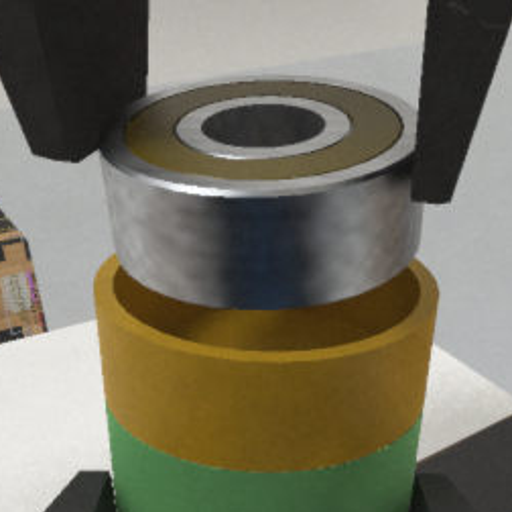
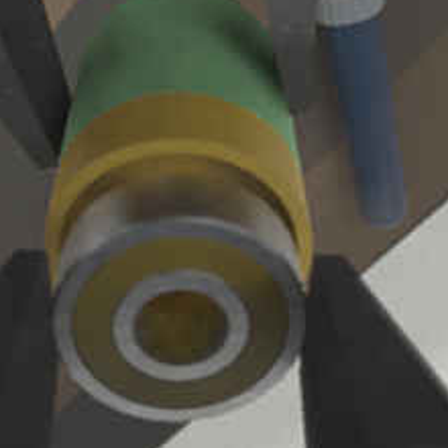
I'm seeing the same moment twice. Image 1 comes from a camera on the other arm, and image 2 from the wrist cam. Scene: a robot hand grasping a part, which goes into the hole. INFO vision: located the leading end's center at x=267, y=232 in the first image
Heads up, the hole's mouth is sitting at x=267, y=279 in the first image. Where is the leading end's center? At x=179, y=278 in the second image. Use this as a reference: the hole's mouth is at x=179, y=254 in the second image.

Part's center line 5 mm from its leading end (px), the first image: x=265, y=169
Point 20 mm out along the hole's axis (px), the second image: x=176, y=398
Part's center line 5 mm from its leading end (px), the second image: x=180, y=308
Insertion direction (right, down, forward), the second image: [-0.03, -0.63, 0.78]
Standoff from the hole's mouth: 3.9 mm
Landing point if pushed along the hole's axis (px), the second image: x=179, y=254
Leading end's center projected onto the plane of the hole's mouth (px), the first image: x=267, y=279
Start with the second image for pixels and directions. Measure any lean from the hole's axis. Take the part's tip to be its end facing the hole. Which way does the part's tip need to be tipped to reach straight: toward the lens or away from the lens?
Toward the lens, by 5°.
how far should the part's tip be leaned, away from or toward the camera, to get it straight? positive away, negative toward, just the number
-5°
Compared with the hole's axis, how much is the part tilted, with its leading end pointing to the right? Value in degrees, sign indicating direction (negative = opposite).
-2
